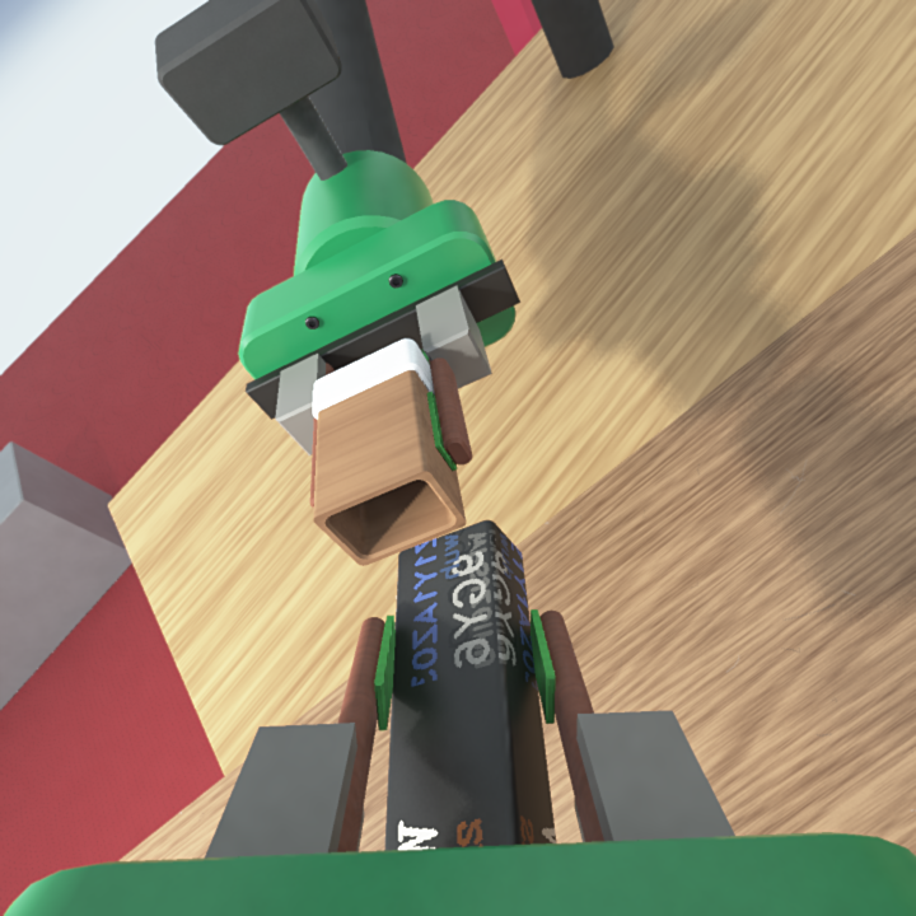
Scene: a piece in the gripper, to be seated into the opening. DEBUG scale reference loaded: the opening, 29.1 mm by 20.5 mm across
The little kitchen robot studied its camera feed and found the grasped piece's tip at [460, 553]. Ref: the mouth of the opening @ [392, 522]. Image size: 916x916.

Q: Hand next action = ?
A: Tilt the piece's tail end 6° to the right, pivoting on its leading end. Twist it 6° clockwise, as seen from its tail end. Shift the piece 16.9 mm to the left and 2.1 mm nearer to the camera. Then guide it straight in.

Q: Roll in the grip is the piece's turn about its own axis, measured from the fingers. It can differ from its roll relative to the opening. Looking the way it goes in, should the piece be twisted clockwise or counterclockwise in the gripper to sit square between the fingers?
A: It should be twisted clockwise in the gripper.

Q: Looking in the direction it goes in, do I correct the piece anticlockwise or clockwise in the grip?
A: clockwise

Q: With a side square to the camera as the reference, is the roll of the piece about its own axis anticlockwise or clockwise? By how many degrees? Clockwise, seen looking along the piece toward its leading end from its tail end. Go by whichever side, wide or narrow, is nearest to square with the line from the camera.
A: Anticlockwise, 29°
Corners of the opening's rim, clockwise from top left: [324, 520], [423, 479], [456, 523], [364, 559]
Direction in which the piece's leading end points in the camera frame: [-0.03, -0.73, 0.68]
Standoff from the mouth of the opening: 11.9 mm
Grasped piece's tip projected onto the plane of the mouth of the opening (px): [454, 518]
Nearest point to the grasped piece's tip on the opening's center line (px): [394, 557]
